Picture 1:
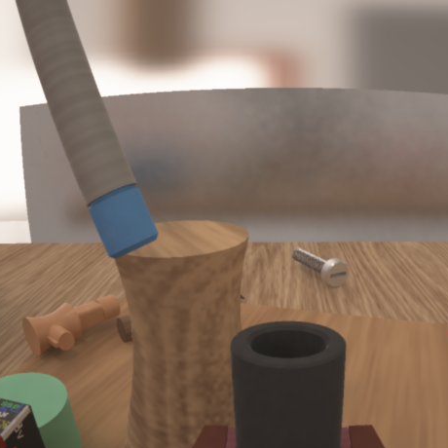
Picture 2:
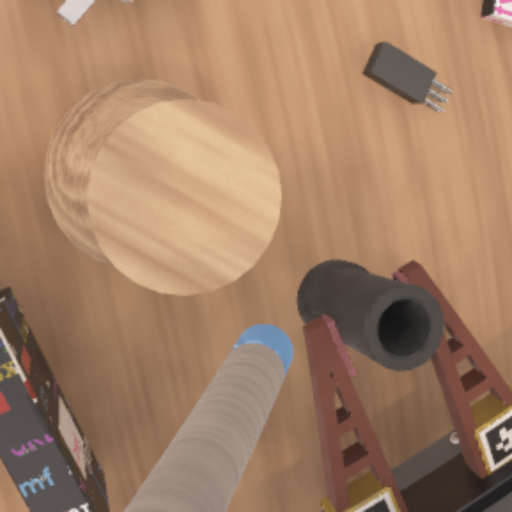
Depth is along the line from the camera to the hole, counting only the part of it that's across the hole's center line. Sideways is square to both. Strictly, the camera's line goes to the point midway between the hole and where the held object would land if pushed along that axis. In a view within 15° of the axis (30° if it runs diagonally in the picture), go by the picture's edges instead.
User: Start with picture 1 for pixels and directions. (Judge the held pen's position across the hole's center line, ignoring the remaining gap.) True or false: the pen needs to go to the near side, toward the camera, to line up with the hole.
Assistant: True
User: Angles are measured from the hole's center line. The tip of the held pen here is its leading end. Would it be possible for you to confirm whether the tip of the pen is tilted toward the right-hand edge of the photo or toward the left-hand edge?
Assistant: It is tilted toward the right-hand edge.
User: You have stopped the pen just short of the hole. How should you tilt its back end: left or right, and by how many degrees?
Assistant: Right, 23°
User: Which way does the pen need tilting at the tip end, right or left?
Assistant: Left
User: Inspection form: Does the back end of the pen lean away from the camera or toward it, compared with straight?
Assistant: The back end leans 7° away from the camera.
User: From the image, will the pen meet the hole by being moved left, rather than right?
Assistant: No
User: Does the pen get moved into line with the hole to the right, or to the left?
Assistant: right
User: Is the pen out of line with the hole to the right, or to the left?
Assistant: left
